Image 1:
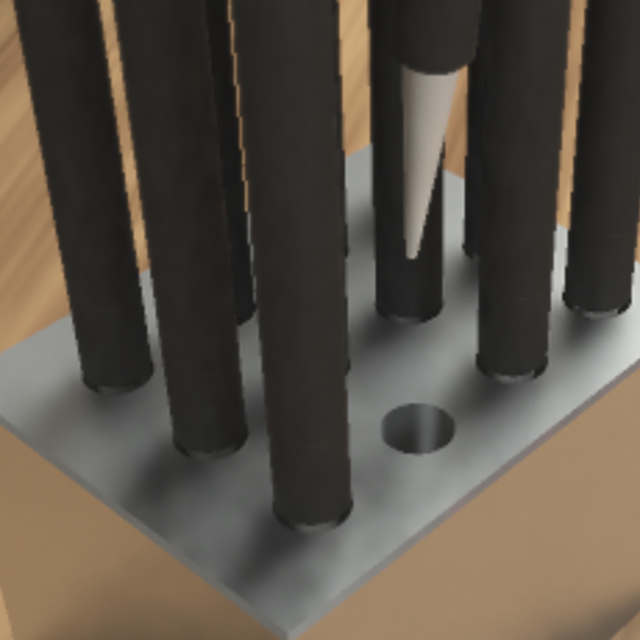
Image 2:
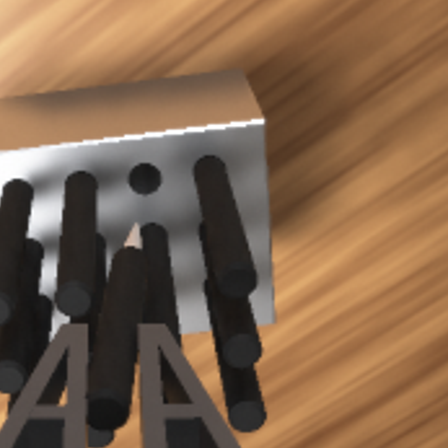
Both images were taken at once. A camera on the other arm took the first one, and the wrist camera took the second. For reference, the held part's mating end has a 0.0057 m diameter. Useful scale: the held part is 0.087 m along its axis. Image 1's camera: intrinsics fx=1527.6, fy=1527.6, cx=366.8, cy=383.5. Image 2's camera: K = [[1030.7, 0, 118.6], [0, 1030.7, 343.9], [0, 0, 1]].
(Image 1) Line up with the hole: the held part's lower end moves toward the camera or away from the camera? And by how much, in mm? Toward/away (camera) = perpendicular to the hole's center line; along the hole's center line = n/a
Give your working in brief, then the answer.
Image 1: tip at (411, 255), hole at (417, 428)
Image 2: tip at (136, 225), hole at (145, 179)
Let g be the gap along the axis, d the offset away from image 1's camera, and s the offset to the right in image 1
s ≈ -0.6 mm
In image 1 it looks 18.2 mm out along the axis: 0.74 g + 0.67 d = 18.2
In image 2 it looks -3.1 mm across the axis (right is positive): -0.72 d - 0.69 s = -3.1
Solving: g = 20.2 mm, d = 4.9 mm
So: toward, 4.9 mm
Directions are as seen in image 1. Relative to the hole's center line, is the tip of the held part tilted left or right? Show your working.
Tip at (411, 255)
20 mm back along its center line: (429, 84)
If it were straight, that would be at (410, 86)
The difference has a component of 18.5 px right
At about 10.3 px/mm, that's 18.5 / 10.3 = 1.8 mm
Its back end leans asin(1.8 / 20) = 5° that way, so its tip points left
So: left
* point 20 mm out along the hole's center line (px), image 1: (417, 284)
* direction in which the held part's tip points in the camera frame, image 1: [-0.07, 0.78, 0.62]
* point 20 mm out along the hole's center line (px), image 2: (147, 208)
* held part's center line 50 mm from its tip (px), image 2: (121, 316)
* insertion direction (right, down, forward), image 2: [-0.01, -0.49, 0.87]
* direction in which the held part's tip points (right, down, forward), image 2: [0.07, -0.46, 0.89]
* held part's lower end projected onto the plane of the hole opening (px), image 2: (134, 194)
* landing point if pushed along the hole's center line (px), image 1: (412, 400)
